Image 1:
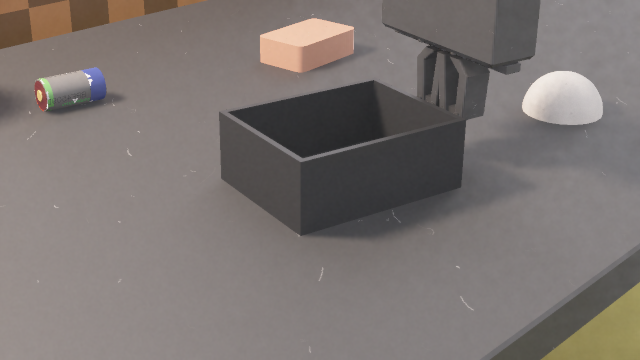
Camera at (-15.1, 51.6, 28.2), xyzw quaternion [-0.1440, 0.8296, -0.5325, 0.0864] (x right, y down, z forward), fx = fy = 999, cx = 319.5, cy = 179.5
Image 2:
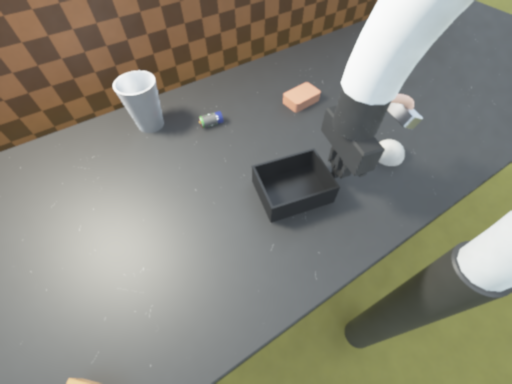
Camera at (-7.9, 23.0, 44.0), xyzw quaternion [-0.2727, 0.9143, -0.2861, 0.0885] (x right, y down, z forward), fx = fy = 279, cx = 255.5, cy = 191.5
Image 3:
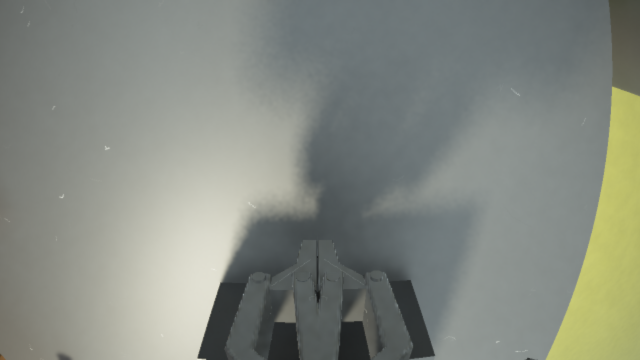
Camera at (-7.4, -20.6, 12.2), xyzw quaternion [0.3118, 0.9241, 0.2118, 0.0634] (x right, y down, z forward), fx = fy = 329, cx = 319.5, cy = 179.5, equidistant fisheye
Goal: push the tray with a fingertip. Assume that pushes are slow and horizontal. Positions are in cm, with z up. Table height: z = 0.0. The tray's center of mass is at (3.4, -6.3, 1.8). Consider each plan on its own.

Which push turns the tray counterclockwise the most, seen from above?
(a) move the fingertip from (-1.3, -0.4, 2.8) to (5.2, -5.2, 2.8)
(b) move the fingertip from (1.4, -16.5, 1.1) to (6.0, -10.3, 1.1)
(b)
